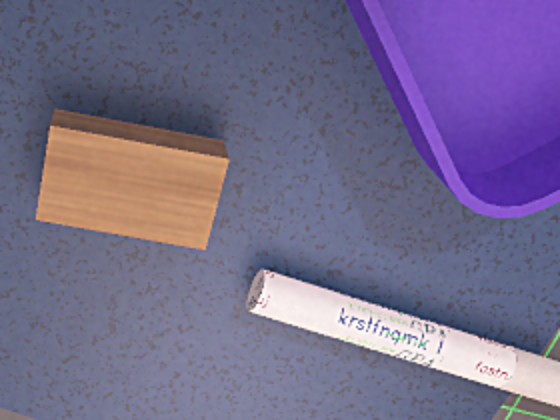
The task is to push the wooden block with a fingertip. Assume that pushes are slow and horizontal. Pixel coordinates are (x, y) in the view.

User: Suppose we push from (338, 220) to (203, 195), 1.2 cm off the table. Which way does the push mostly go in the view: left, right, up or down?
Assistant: left

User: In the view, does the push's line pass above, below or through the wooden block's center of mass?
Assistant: Through it

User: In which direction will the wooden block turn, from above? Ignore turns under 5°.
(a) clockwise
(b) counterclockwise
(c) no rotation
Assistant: c
